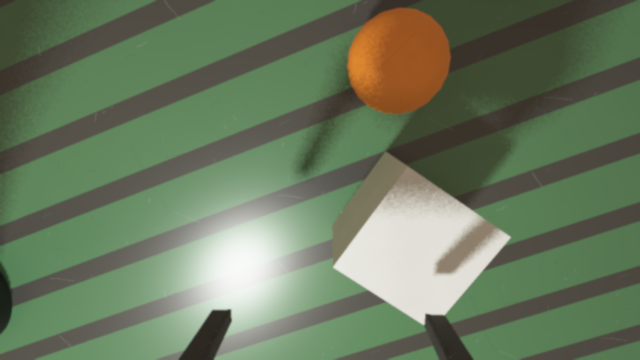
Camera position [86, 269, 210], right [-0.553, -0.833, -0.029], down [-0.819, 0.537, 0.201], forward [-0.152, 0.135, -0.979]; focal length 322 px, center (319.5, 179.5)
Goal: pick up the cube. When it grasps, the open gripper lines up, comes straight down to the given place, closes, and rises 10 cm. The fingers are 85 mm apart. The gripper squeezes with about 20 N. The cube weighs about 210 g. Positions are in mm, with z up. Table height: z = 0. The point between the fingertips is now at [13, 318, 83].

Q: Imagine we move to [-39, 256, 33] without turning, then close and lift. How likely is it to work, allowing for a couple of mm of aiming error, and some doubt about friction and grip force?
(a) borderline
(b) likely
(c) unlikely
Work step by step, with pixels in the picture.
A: Open fingertips: [391, 279] and [536, 282]
Their height above the table: 33 mm
Way in: a finger hits the cube at [400, 310].
Answer: c

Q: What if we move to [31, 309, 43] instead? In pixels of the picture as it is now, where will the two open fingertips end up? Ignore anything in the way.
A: [247, 237] and [401, 240]

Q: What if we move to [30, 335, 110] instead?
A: [143, 346] and [379, 353]

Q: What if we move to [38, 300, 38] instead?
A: [254, 216] and [405, 219]

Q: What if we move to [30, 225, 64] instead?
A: [383, 163] and [573, 165]
